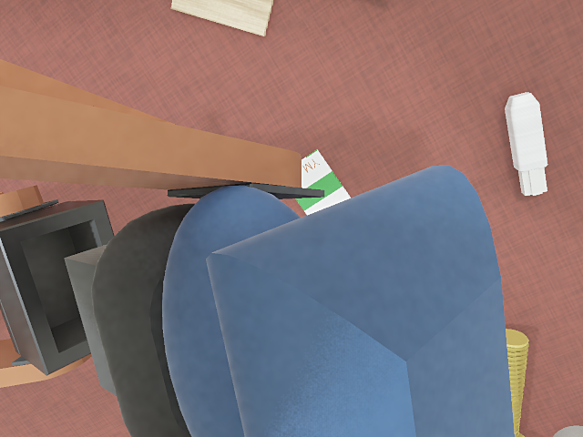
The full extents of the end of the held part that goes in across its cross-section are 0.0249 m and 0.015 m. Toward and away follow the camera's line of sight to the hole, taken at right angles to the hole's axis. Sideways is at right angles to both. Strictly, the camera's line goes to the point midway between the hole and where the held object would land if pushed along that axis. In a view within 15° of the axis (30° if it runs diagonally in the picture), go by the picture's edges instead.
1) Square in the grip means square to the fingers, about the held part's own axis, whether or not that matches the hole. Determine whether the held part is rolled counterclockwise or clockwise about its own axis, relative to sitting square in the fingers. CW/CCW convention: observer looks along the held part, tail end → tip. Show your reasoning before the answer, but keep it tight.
Across its tip, its midline runs from [103, 247] to [133, 362]
Square in the fingers, that would run from [120, 244] to [117, 368]
So it's rolled about 16° counterclockwise
=> counterclockwise

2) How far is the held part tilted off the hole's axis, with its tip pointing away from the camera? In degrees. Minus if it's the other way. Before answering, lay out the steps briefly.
If it were straight, the held part would be seen about 26° from end-on
It's seen about 27° from end-on
Its tail end leans 27 - 26 = 1° away from the camera, so its tip points towards the camera
=> -1

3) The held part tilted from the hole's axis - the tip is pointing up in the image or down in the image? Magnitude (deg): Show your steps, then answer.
Tip at [118, 306]
50 mm back along its center line: [311, 374]
If it were straight, that would be at [305, 369]
The difference has a component of 3.2 px down in the image
At about 9.0 px/mm, that's 3.2 / 9.0 = 0.4 mm
Its tail end leans asin(0.4 / 50) = 0° that way
=> 0°

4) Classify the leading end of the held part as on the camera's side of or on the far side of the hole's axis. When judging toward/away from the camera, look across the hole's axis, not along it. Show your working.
Tip at [118, 306], hole at [76, 284]
Gap along the axis ≈ 20.6 mm
Pushed straight in, it lands at [79, 293]
Its miss has a component of 5.4 px away from the camera
Scale that way ≈ 4.48 px/mm
Offset = 5.4 / 4.48 = 1.2 mm
=> far side

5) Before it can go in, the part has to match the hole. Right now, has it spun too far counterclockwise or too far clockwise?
clockwise

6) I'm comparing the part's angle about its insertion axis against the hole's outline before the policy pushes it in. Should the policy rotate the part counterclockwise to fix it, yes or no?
Yes.

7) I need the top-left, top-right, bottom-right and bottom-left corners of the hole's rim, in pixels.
[20, 241], [94, 219], [125, 321], [58, 353]

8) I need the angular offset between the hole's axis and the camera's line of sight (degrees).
21°

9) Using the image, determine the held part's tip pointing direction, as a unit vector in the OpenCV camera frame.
[-0.70, -0.03, 0.71]

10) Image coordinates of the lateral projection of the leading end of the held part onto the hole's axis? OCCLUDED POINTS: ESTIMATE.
[116, 296]
